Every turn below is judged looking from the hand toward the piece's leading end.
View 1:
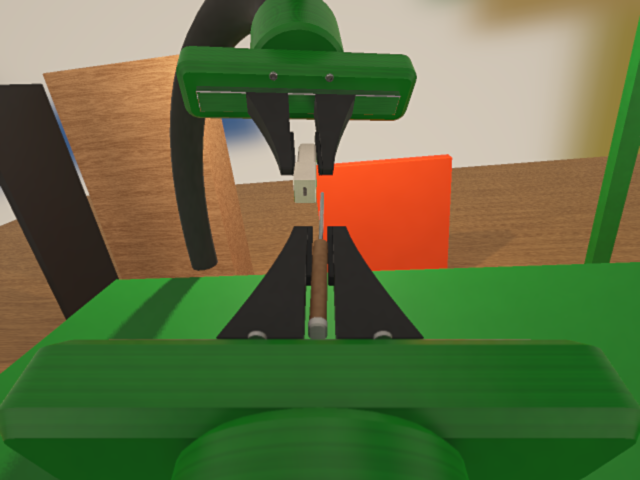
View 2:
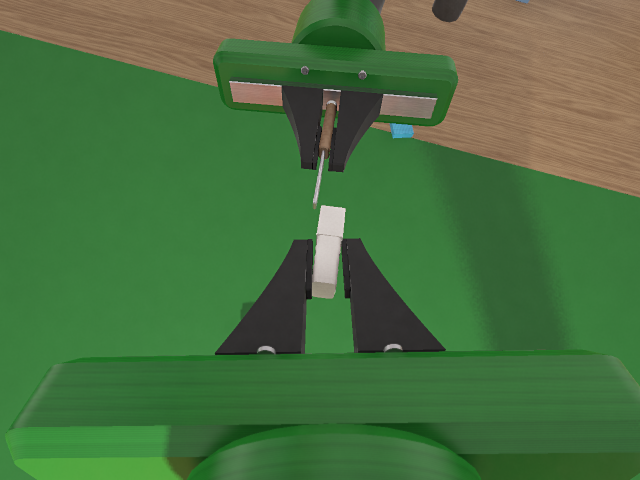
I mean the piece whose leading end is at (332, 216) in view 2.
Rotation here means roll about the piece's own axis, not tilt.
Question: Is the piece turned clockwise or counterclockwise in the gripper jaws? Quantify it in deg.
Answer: Clockwise, 5°

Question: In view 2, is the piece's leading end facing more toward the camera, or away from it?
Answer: Away
